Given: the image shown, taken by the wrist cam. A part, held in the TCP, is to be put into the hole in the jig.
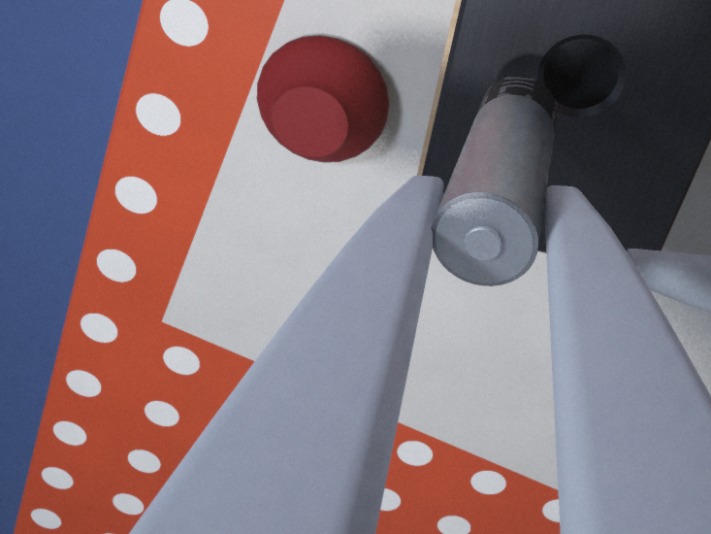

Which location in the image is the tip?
(518, 111)
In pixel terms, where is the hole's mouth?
(581, 77)
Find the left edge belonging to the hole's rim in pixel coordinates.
(543, 81)
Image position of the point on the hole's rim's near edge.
(578, 41)
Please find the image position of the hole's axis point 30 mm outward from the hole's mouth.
(589, 117)
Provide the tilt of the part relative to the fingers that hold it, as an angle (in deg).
5 deg
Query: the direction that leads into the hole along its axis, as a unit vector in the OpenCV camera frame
[0.10, -0.50, 0.86]
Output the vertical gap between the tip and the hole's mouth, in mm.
26.7 mm
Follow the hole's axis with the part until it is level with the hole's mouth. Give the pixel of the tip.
(519, 76)
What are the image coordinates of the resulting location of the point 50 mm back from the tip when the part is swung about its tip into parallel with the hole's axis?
(518, 205)
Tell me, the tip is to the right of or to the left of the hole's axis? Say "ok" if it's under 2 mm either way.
left
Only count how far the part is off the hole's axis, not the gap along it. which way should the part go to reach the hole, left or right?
right
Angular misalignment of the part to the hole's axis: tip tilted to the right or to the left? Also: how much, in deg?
right, 5 deg
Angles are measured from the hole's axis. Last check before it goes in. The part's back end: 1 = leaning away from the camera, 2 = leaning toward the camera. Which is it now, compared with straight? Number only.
2
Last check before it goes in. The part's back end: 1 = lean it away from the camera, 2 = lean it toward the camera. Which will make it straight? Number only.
1
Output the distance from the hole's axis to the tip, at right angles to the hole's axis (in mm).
18.8 mm
